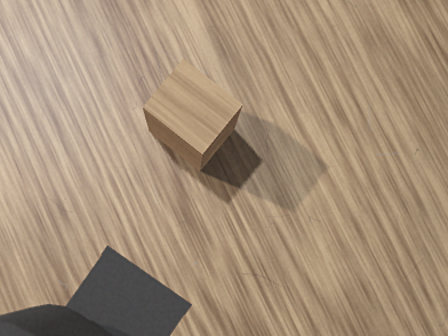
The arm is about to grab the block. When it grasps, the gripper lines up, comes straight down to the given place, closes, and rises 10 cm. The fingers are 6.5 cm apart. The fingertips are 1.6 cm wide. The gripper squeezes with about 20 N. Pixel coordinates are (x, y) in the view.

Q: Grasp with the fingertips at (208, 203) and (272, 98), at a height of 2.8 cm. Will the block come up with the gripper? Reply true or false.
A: false
